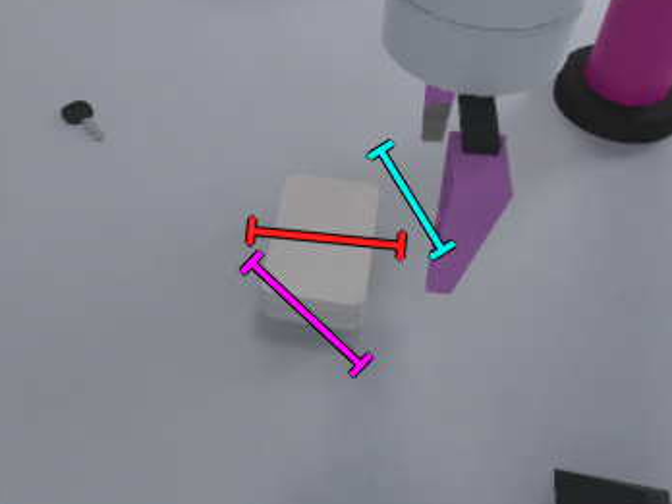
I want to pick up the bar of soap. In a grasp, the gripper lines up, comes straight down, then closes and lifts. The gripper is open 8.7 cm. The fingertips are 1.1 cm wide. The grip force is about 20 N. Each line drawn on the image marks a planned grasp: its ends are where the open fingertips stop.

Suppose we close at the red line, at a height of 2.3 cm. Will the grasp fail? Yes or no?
No
